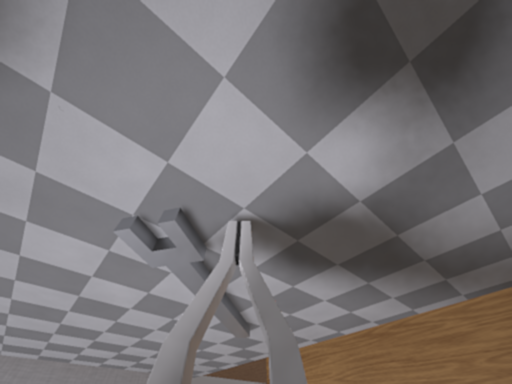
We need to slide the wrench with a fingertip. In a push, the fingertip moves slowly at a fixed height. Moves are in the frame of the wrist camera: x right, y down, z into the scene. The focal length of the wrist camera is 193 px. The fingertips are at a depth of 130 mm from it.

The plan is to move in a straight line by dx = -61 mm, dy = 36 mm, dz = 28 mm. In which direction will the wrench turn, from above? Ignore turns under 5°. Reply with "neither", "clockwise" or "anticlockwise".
anticlockwise

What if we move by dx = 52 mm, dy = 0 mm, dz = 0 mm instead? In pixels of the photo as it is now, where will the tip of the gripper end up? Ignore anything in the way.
(317, 226)
